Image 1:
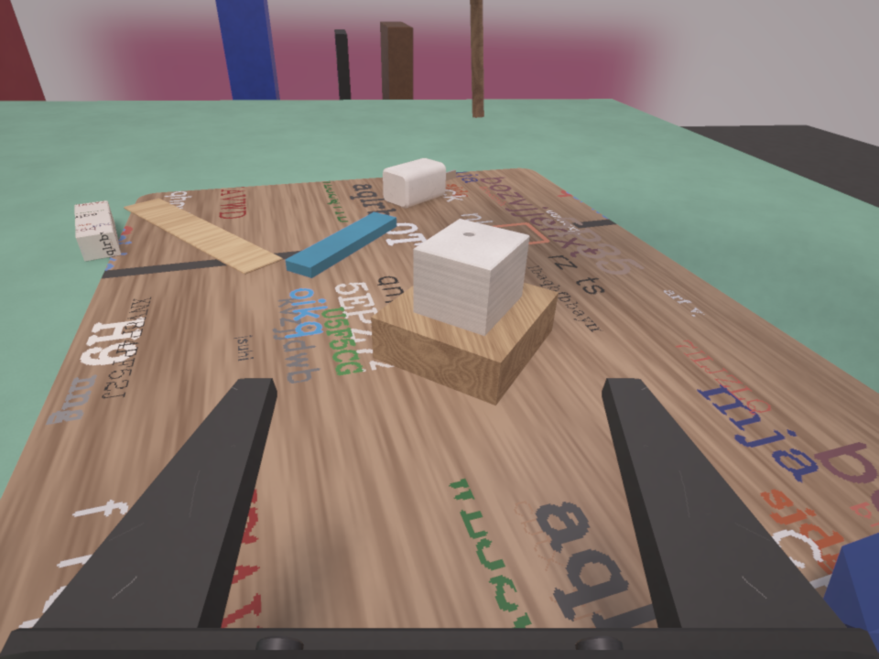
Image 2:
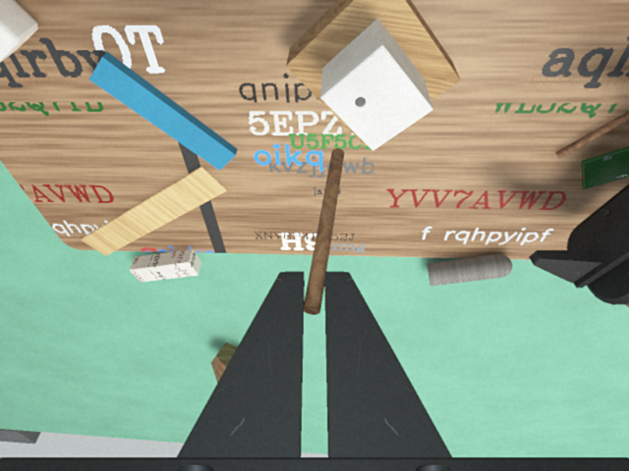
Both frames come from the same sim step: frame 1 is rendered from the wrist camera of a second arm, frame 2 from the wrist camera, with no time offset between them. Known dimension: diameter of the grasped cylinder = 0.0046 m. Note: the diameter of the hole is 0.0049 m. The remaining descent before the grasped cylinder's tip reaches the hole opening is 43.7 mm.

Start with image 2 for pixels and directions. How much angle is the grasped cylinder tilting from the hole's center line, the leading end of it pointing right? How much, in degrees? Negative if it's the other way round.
6
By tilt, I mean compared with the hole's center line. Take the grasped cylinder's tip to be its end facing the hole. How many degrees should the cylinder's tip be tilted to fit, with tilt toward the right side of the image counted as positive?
-6°
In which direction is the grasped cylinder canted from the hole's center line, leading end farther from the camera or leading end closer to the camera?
Closer
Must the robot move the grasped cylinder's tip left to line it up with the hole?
No
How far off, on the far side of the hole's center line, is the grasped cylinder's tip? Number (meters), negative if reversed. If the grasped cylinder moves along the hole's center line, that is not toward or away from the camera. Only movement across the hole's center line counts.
-0.0053
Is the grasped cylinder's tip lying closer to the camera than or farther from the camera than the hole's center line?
Closer
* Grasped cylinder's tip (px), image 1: (478, 117)
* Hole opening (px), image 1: (469, 233)
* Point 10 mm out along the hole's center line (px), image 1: (470, 210)
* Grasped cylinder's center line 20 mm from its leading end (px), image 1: (477, 58)
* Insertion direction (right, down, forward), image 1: [-0.03, 0.84, 0.55]
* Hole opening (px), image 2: (360, 102)
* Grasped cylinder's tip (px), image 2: (338, 153)
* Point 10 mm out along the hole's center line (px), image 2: (361, 114)
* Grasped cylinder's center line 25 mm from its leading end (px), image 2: (329, 203)
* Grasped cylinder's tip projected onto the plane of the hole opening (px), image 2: (338, 92)
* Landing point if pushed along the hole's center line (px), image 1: (471, 224)
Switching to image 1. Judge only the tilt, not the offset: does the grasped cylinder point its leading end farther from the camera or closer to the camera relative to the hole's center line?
Closer
